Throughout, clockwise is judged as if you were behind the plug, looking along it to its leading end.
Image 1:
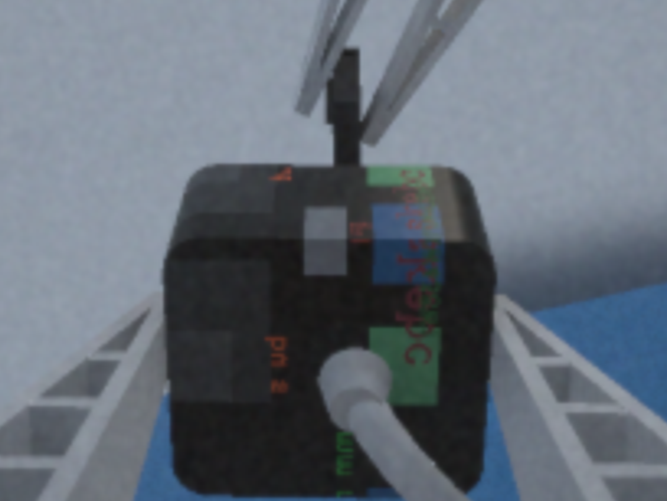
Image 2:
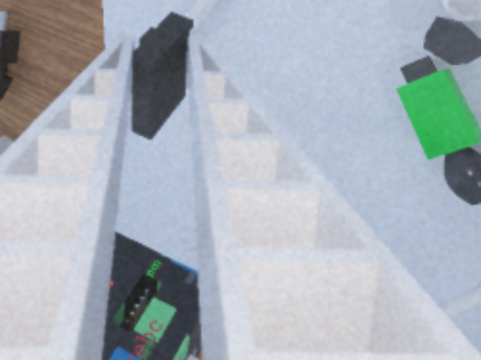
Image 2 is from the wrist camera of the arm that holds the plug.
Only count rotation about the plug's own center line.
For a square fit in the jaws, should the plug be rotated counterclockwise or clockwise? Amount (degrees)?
29 degrees counterclockwise
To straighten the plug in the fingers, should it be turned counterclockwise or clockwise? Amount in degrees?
29 degrees counterclockwise
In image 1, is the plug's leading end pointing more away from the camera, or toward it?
toward
